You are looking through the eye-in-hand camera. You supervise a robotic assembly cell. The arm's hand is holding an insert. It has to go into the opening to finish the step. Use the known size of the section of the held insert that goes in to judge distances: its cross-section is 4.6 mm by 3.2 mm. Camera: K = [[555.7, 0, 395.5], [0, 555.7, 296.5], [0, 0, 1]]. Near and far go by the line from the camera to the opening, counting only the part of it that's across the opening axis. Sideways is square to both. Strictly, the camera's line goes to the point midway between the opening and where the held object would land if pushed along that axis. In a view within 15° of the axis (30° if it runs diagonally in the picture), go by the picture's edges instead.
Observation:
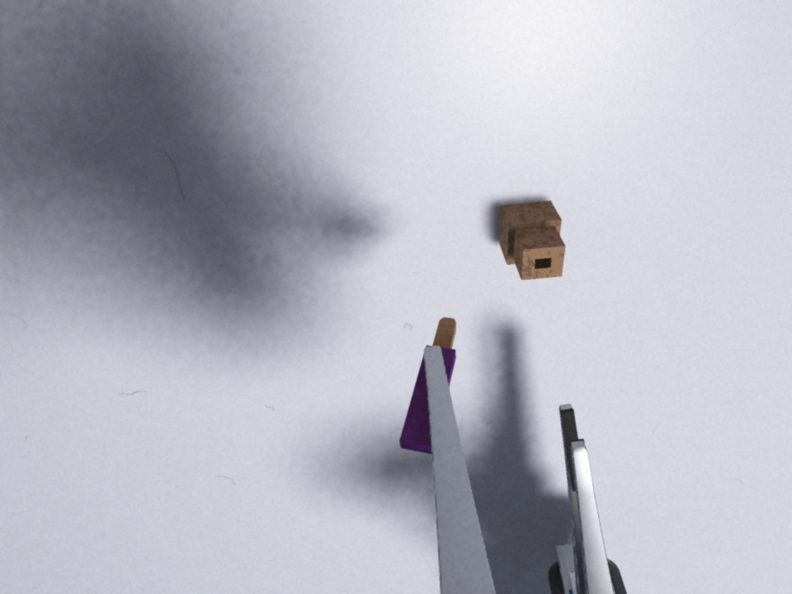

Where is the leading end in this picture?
(449, 319)
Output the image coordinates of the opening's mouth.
(543, 263)
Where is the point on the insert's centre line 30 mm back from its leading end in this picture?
(424, 415)
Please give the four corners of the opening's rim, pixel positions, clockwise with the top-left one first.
(535, 259), (551, 257), (550, 267), (534, 269)
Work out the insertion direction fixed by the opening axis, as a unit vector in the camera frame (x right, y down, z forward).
[-0.04, -0.60, 0.80]
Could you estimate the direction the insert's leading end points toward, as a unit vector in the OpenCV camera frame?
[0.25, -0.73, 0.63]
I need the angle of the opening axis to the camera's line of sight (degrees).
38°
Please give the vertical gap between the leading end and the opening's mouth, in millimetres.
21.6 mm
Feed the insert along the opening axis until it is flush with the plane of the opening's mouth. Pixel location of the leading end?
(440, 274)
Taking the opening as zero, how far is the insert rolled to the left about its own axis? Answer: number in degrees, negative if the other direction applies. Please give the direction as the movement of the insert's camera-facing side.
0
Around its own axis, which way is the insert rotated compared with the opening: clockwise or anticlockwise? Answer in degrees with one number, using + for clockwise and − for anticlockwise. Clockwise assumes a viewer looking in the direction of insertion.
0
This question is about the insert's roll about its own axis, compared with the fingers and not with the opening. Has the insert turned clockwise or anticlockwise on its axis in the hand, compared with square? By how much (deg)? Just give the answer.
Clockwise, 2°
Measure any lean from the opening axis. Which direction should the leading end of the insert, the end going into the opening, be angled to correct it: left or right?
left
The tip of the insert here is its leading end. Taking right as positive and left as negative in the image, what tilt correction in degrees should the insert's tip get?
-20°
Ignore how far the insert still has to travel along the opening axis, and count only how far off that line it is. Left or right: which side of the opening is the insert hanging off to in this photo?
left
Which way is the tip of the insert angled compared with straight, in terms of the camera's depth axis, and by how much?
Toward the camera, 5°
